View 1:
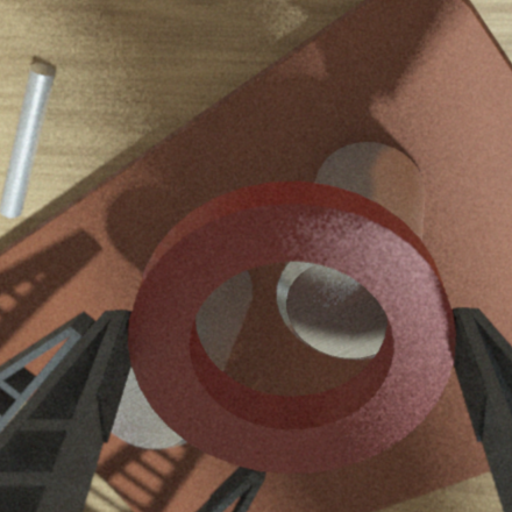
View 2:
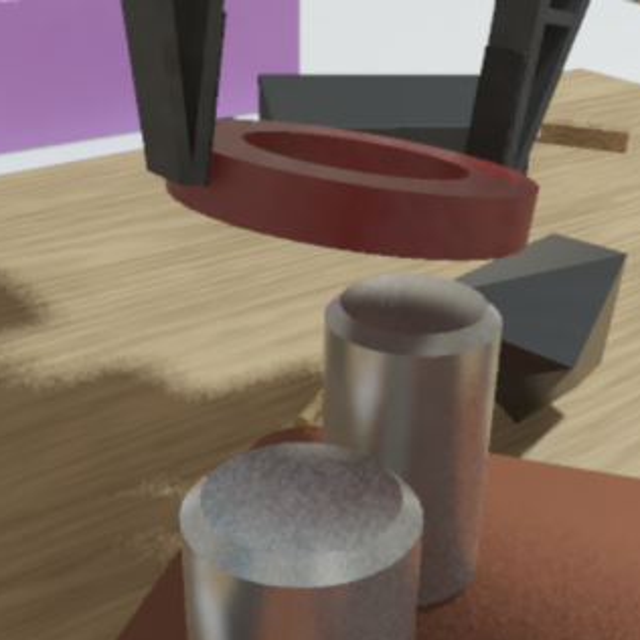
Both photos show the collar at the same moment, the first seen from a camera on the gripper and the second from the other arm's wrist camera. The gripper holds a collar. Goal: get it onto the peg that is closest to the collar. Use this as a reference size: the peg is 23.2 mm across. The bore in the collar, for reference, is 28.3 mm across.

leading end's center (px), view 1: [291, 319]
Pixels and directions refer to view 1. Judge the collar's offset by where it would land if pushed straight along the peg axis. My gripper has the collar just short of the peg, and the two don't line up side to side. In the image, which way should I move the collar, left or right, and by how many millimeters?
Right, 7.5 mm
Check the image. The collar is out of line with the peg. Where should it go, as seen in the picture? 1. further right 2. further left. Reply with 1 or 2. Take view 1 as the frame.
1
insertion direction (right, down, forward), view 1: [0.20, -0.42, 0.88]
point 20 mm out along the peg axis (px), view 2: [423, 148]
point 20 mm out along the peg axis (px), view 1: [325, 398]
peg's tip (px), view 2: [413, 302]
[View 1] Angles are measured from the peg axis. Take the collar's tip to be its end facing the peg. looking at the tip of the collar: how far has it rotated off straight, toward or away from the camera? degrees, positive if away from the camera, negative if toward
+5°
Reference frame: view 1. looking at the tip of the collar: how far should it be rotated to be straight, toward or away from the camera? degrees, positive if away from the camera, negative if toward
-5°
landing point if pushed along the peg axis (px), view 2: [345, 297]
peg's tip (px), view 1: [344, 311]
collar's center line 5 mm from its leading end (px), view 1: [291, 340]
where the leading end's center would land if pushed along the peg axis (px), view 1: [305, 275]
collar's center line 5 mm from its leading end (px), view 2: [354, 171]
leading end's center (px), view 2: [348, 212]
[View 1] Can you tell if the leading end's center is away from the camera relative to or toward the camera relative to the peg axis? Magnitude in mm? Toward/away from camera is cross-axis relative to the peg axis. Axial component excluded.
toward, 4.7 mm
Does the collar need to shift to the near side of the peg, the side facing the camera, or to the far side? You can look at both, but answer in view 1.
far
